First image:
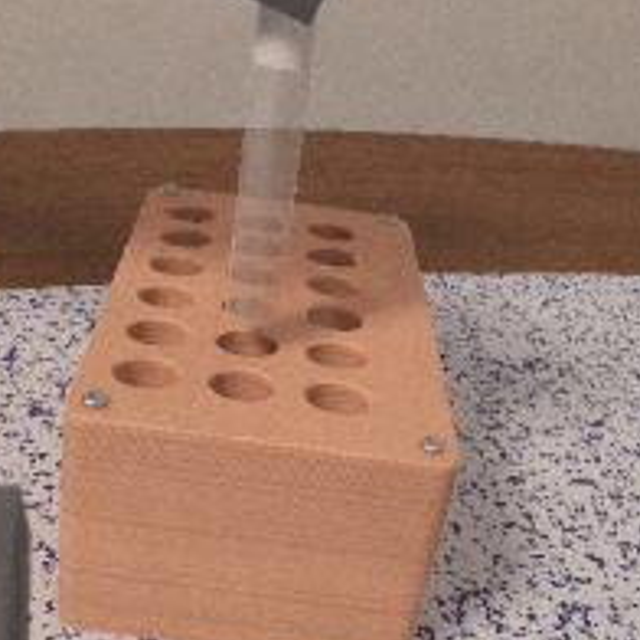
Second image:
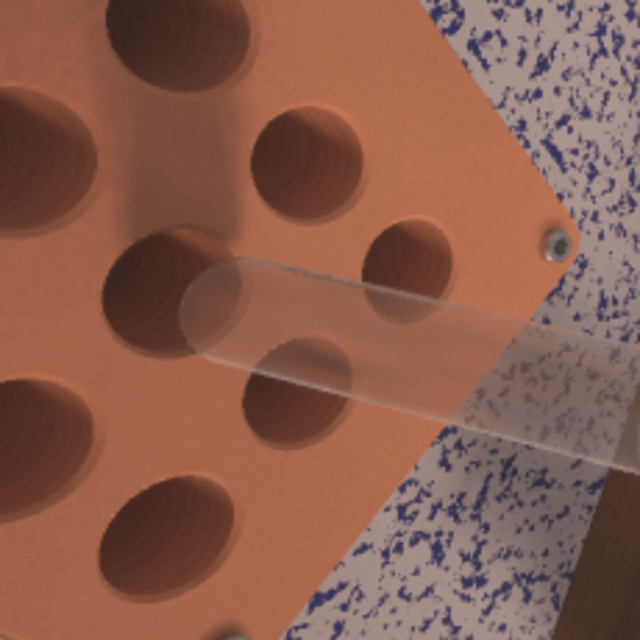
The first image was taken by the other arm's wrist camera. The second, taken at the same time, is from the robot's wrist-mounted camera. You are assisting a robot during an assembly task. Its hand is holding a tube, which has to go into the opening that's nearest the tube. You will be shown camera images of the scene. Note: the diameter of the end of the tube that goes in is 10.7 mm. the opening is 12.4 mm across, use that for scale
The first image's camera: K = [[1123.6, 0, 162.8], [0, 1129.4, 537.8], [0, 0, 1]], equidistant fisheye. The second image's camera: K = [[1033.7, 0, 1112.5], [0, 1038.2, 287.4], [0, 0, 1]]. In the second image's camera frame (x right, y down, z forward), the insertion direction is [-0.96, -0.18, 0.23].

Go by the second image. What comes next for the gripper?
Shift the tube 0.8 mm nearer to the camera. Then push it straight in.
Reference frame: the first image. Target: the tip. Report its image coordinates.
(250, 316)
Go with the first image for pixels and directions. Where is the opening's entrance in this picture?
(247, 341)
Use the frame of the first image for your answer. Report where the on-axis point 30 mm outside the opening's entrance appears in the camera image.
(265, 202)
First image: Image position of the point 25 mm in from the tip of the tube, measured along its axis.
(265, 198)
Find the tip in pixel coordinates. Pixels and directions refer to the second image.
(233, 308)
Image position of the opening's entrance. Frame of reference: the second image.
(180, 291)
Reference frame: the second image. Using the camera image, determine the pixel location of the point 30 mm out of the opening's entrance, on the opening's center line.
(422, 351)
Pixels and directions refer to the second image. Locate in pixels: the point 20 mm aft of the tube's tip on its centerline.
(394, 348)
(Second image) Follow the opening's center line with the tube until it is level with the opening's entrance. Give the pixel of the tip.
(187, 296)
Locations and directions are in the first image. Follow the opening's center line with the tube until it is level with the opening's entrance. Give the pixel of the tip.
(247, 343)
